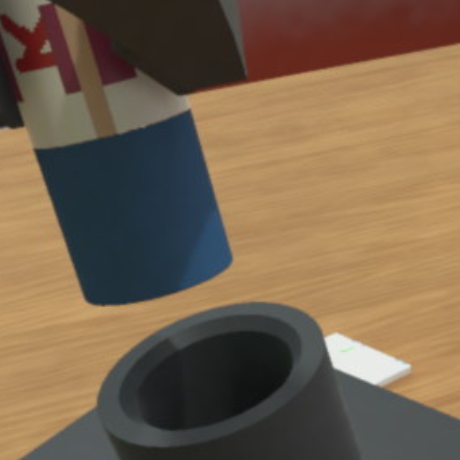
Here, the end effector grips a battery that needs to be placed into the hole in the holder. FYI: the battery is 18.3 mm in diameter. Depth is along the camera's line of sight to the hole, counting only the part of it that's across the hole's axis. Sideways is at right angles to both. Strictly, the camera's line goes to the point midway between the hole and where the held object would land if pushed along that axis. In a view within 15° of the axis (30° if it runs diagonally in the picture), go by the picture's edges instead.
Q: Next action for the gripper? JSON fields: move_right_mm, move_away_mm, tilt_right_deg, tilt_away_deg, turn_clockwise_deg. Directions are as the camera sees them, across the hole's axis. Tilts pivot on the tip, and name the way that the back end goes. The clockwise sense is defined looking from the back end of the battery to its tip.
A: {"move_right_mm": 1.6, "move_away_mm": -0.3, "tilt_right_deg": -5, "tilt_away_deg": -13, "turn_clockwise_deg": 0}

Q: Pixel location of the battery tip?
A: [160, 280]

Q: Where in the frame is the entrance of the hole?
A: [210, 368]

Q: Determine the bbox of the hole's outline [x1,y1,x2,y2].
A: [131, 321, 289, 421]

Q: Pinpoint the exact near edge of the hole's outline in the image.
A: [228, 411]

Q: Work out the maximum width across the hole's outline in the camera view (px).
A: 166 px

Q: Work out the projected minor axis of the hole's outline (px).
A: 86 px

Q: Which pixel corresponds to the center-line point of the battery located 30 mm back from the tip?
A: [80, 25]

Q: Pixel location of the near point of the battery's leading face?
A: [168, 297]

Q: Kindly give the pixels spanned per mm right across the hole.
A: 7.9

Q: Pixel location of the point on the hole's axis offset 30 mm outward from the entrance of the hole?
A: [124, 157]

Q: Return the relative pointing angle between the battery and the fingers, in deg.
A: 66.4 degrees

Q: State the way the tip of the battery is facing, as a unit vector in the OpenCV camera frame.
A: [0.21, 0.90, 0.38]

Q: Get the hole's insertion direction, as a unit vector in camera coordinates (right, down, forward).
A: [0.22, 0.78, 0.59]

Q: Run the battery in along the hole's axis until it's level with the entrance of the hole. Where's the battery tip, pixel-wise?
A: [198, 372]

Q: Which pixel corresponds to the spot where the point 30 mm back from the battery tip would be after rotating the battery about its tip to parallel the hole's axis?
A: [61, 40]

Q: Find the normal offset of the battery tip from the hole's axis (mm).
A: 2 mm
